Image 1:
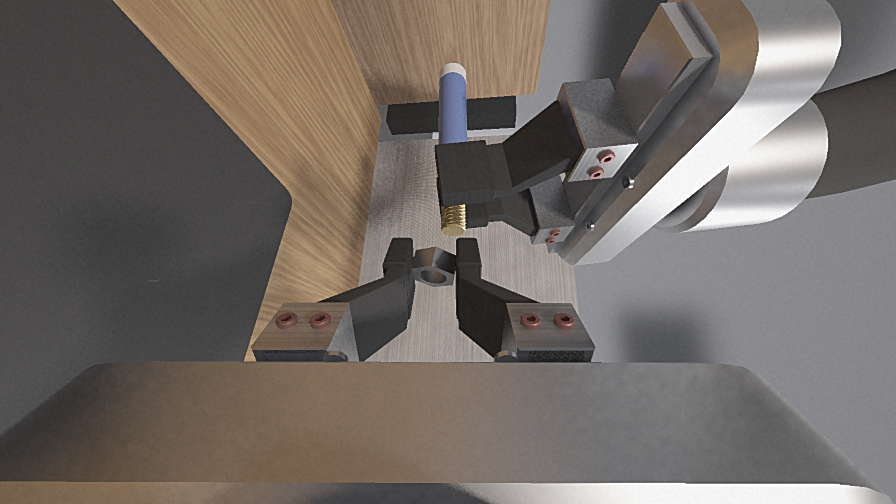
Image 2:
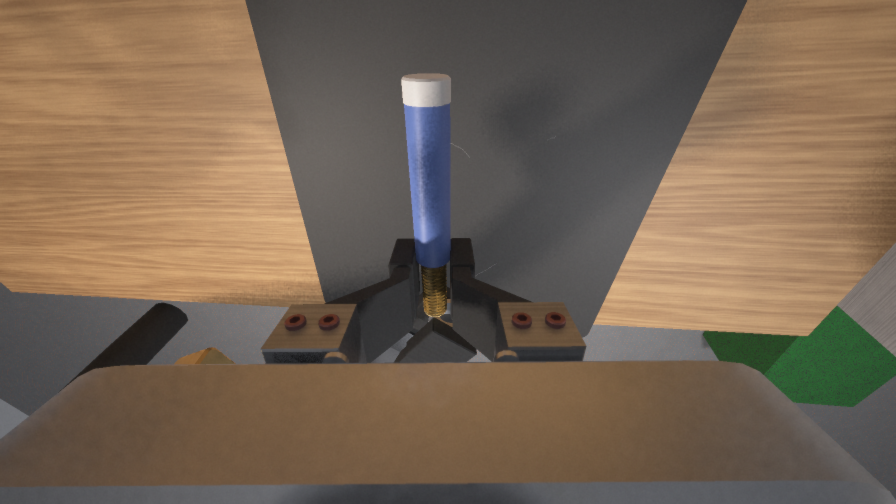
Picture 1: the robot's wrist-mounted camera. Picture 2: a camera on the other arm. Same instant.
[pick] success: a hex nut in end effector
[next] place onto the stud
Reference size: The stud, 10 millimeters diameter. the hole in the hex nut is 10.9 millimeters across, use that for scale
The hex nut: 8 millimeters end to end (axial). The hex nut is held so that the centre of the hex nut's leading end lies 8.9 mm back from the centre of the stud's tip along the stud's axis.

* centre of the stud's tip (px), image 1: (453,231)
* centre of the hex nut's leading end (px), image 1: (436,258)
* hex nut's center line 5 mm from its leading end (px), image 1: (434,269)
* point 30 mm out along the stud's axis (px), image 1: (453,306)
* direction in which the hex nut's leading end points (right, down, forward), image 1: [0.15, -0.85, 0.51]
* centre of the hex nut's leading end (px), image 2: (450,312)
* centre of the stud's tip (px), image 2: (435,309)
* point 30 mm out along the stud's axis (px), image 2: (437,354)
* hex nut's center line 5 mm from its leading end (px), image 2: (448,319)
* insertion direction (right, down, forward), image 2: [-0.01, -0.82, -0.57]
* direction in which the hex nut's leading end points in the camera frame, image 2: [0.13, -0.72, -0.68]
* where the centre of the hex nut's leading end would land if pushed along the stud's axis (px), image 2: (450,298)
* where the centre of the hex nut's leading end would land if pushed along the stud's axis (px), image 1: (436,237)

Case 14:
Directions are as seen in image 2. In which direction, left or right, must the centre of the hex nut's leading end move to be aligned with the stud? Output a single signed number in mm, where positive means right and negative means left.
-6.4

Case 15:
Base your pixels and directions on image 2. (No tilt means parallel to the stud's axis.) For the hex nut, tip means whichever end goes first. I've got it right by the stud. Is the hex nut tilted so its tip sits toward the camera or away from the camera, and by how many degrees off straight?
Tip toward the camera, 9°

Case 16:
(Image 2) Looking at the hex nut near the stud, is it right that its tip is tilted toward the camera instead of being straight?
Yes

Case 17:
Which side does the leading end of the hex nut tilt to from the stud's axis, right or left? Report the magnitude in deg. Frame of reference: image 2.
right, 8°

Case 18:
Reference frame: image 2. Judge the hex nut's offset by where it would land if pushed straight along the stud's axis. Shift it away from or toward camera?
Toward

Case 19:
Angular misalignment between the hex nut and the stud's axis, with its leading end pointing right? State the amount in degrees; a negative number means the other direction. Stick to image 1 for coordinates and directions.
9
